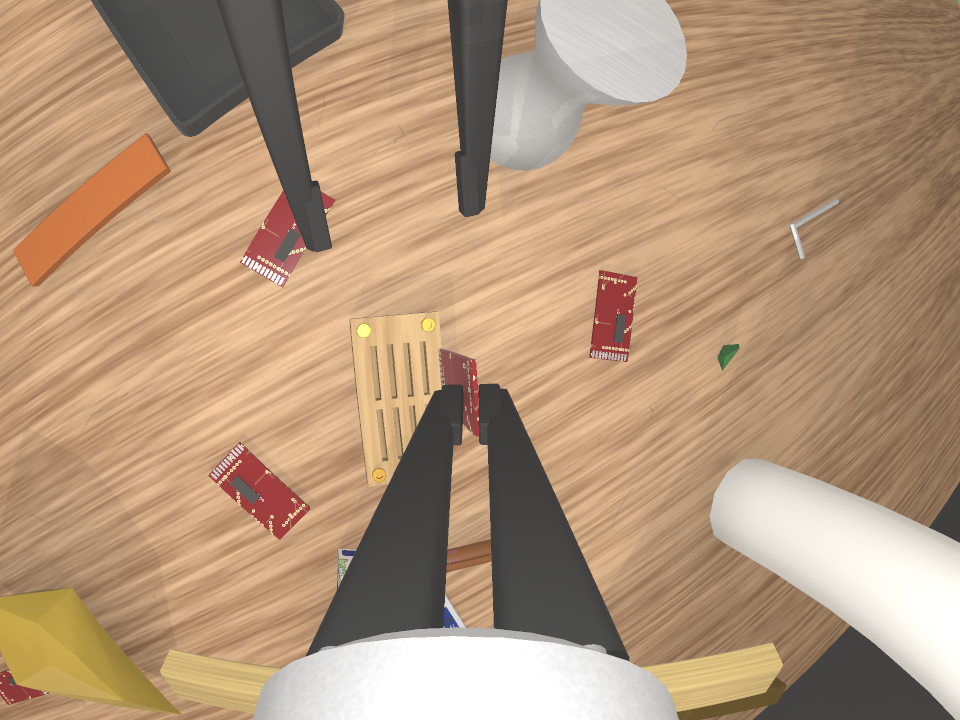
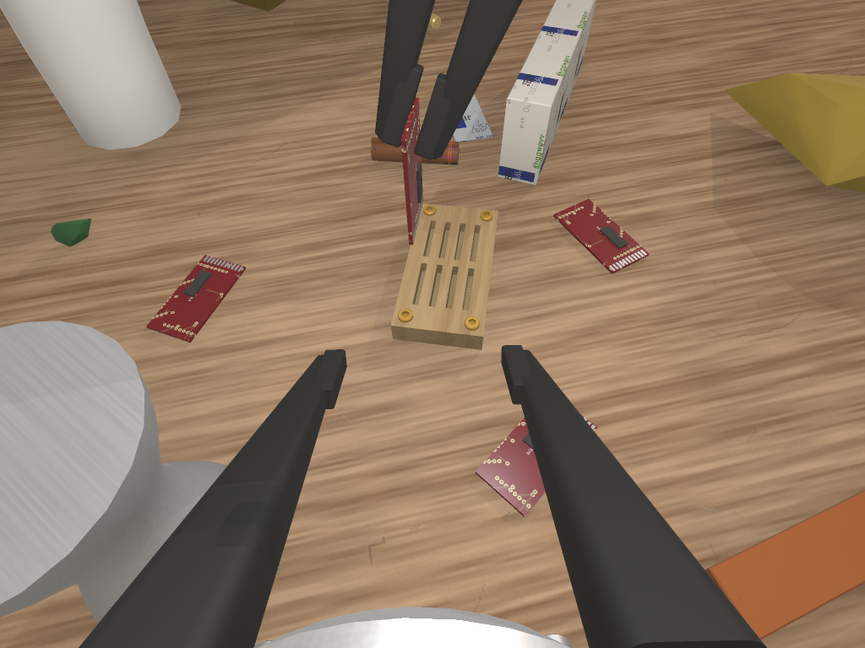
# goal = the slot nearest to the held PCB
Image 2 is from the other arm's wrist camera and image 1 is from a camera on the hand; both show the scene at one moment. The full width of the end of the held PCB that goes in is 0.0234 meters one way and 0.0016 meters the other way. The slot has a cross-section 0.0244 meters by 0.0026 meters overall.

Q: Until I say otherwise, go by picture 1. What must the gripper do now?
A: It's lined up and straight, so guide it straight in.
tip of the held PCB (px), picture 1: [442, 378]
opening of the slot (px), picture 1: [424, 368]
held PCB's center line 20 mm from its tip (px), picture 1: [455, 386]
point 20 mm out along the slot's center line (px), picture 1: [433, 373]
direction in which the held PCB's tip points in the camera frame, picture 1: [-0.28, -0.09, 0.95]
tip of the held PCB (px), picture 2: [416, 223]
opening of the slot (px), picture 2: [419, 282]
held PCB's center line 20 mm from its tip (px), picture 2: [414, 183]
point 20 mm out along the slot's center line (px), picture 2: [418, 253]
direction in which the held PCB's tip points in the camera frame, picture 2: [0.02, 0.57, 0.82]
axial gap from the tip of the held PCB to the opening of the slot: 37.2 mm
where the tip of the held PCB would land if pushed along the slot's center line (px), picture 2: [419, 282]
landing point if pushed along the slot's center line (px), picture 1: [424, 368]
